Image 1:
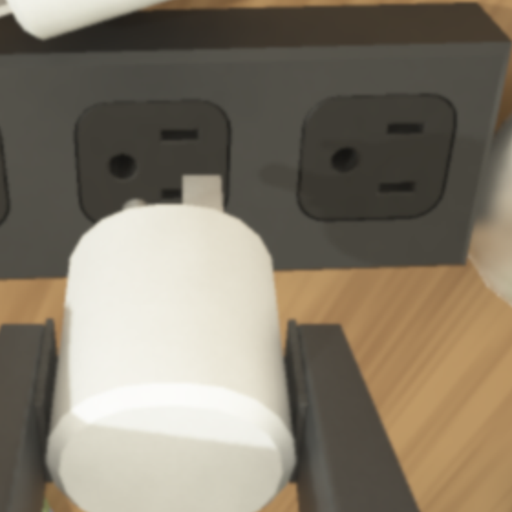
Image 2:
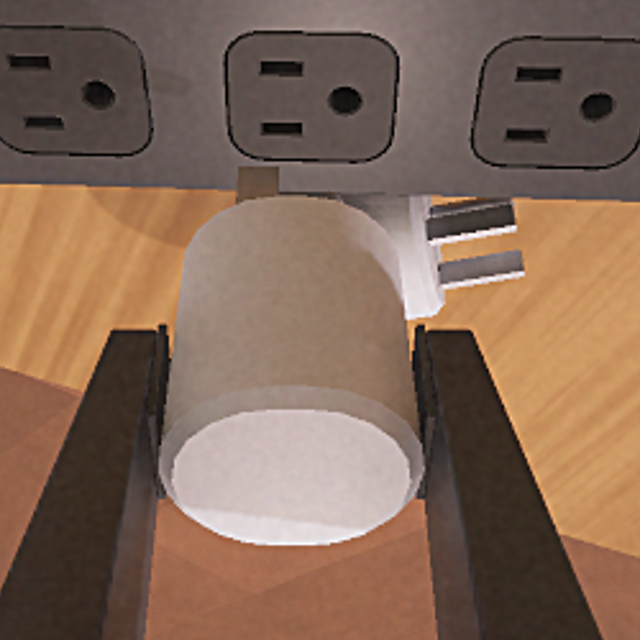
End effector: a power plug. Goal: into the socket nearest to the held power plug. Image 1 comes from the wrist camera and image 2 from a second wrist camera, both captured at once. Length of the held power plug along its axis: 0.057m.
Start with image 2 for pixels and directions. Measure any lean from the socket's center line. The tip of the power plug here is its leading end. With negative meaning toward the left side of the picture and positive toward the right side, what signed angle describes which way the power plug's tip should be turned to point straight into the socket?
+3°
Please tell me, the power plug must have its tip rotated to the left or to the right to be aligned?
To the right.
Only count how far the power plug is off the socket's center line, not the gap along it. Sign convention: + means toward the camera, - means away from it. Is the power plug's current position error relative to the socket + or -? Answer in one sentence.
The error is -.
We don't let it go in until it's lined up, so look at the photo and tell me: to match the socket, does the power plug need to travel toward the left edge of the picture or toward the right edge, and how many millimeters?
Toward the right edge, 2 mm
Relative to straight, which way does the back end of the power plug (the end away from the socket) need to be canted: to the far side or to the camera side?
Far side
